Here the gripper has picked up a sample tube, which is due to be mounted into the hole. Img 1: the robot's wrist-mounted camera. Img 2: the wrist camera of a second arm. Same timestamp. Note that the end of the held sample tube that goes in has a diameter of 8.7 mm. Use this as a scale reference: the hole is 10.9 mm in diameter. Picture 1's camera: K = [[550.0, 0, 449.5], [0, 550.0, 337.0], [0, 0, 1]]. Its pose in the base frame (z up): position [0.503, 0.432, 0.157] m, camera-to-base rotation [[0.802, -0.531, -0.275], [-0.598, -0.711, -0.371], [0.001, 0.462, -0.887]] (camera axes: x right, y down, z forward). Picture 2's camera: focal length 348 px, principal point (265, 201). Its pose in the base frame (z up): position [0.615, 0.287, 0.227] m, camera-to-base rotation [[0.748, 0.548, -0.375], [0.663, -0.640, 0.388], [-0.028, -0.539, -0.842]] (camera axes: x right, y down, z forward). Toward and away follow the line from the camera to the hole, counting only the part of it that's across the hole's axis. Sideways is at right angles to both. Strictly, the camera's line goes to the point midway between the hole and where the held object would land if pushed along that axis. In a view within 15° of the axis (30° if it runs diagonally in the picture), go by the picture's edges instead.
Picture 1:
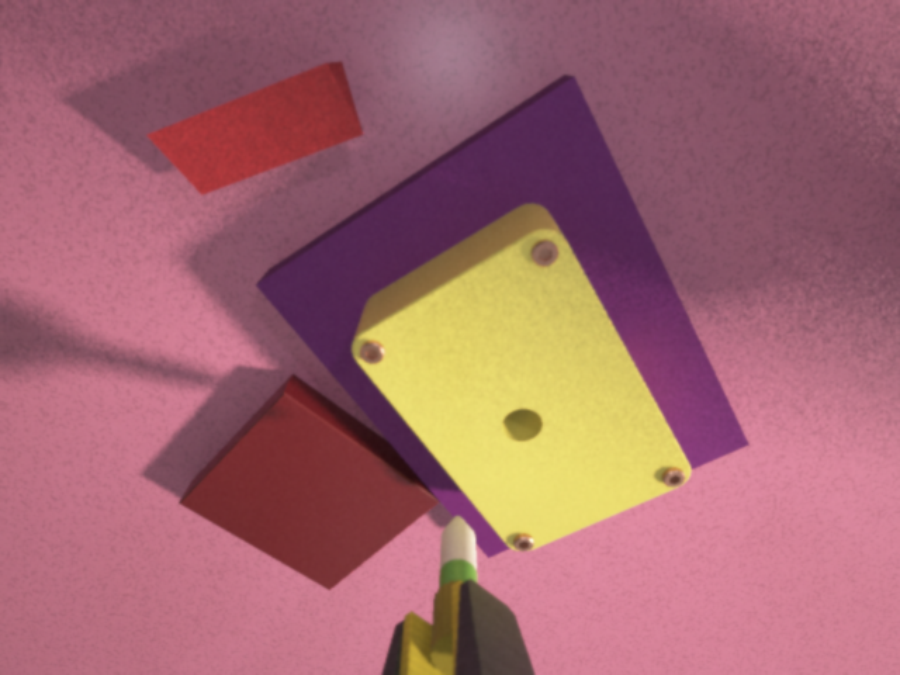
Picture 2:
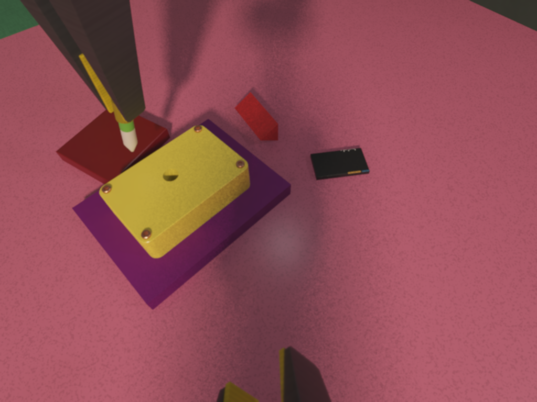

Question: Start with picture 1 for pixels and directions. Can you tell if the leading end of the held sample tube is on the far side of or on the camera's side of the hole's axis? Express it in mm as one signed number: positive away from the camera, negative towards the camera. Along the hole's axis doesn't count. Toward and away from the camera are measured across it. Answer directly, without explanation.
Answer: 20

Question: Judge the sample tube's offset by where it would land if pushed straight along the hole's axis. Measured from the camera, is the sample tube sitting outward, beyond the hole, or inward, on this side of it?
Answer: Outward

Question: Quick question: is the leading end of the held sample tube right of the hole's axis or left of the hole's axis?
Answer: left

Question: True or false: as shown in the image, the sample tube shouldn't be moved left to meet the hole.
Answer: True

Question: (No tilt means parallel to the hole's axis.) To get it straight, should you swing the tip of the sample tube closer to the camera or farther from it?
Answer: closer

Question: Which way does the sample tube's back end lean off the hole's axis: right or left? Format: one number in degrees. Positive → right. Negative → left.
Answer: 1
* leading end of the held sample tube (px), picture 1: (457, 519)
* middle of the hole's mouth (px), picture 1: (522, 425)
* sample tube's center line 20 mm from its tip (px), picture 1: (458, 571)
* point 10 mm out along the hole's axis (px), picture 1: (526, 449)
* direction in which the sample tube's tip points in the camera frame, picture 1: [0.01, -0.29, 0.96]
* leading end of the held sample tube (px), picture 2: (132, 150)
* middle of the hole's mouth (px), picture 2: (170, 175)
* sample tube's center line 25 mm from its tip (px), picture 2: (126, 122)
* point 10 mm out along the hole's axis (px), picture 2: (166, 166)
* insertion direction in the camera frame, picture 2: [0.03, 0.54, 0.84]
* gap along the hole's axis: 12 mm
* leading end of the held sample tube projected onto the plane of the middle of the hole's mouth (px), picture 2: (138, 161)
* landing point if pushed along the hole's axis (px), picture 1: (457, 488)

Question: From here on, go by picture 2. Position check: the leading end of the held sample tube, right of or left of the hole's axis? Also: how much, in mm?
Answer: left, 16 mm

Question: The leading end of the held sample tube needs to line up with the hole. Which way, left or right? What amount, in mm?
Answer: right, 16 mm

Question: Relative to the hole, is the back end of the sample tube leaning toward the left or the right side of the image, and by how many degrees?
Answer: Toward the right side, 10 degrees

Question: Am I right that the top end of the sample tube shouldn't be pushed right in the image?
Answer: Yes
